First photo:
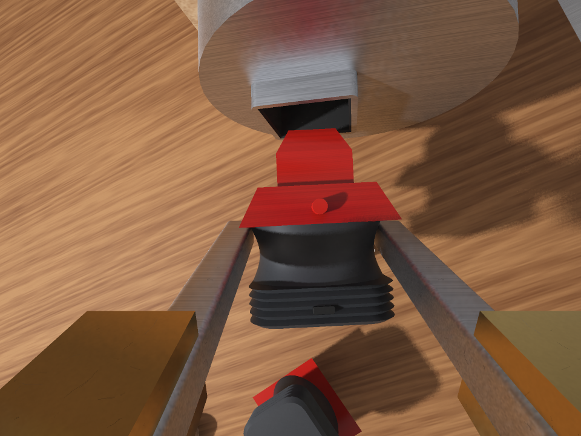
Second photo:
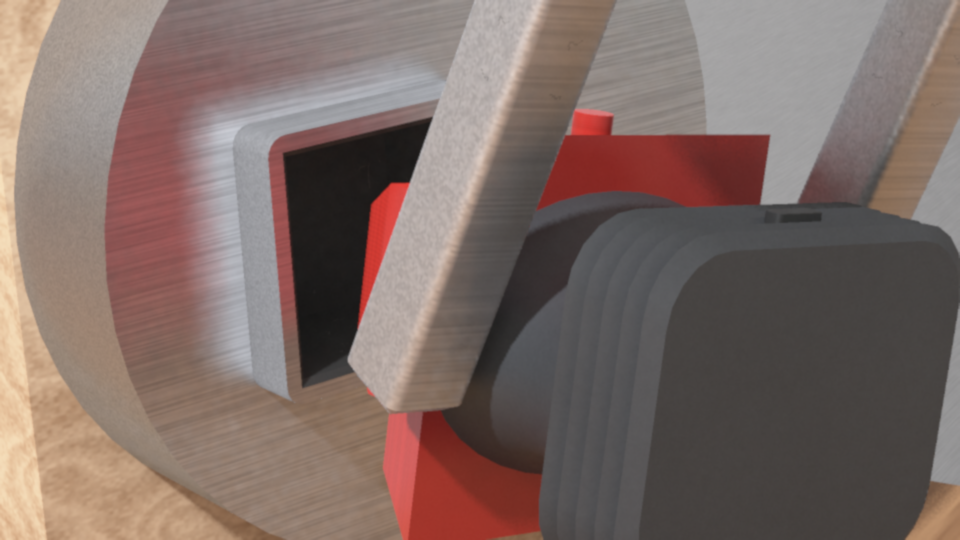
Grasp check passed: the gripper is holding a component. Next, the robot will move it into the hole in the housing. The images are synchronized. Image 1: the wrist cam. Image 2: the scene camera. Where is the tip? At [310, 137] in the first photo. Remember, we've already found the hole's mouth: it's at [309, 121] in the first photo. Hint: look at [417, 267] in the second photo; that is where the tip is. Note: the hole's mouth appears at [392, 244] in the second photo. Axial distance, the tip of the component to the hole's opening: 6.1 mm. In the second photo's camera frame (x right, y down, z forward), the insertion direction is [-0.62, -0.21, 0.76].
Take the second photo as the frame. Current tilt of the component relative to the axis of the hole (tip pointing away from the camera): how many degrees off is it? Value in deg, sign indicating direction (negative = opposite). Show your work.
Tip at [417, 267]
50 mm back along its center line: [649, 353]
If it were straight, that would be at [643, 347]
The difference has a component of 7.8 px away from the camera
At about 5.33 px/mm, that's 7.8 / 5.33 = 1.5 mm
Its back end leans asin(1.5 / 50) = 2° that way, so its tip points towards the camera
Answer: -2
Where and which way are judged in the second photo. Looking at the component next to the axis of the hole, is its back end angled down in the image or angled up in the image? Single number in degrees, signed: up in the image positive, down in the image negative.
-1
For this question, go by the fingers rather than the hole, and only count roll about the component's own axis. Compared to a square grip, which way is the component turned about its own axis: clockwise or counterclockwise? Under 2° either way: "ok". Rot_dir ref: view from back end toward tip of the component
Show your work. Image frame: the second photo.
Across its tip, its midline runs from [409, 331] to [424, 202]
Square in the fingers, that would run from [409, 331] to [424, 202]
So it's rolled about 0°
Answer: ok
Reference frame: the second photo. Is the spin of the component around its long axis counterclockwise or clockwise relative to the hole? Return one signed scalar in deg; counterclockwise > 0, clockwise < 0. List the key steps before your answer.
Across its tip, its midline runs from [409, 331] to [424, 202]
Matched to the hole, that would run from [420, 329] to [413, 204]
So it's rolled about 12° clockwise
Answer: -12
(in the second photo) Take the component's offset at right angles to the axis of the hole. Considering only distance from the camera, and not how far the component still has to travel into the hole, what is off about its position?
It is too far from the camera
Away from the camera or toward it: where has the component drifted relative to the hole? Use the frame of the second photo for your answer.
Away from it
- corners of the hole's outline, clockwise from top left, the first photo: [260, 109], [348, 99], [349, 131], [281, 137]
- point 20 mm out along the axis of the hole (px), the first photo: [310, 166]
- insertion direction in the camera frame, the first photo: [-0.02, -1.00, 0.03]
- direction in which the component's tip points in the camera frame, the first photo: [-0.05, -1.00, 0.01]
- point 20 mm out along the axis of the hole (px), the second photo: [474, 273]
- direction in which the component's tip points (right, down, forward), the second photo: [-0.63, -0.23, 0.74]
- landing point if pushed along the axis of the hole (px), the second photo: [393, 259]
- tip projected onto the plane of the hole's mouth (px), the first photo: [310, 123]
